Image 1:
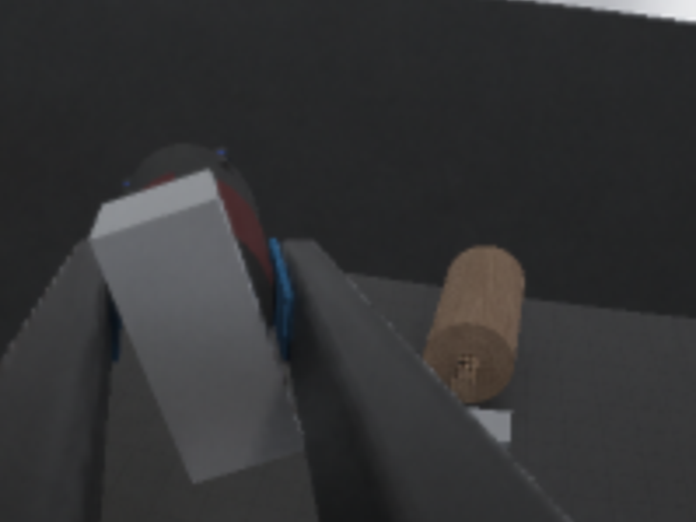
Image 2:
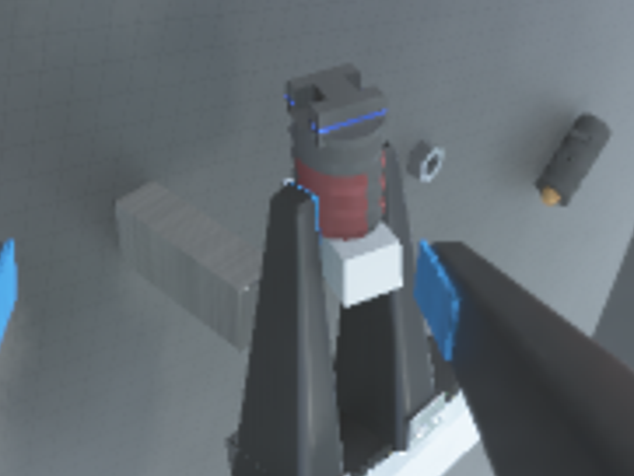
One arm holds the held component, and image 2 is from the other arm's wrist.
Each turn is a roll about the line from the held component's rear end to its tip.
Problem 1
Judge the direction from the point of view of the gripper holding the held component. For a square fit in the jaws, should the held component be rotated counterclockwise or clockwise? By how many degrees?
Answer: 20° clockwise

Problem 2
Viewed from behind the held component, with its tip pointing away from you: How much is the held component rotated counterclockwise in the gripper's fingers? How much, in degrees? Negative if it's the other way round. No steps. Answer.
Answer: 20

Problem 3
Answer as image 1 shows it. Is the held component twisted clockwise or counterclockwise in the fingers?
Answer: counterclockwise

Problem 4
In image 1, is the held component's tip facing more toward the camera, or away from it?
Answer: away
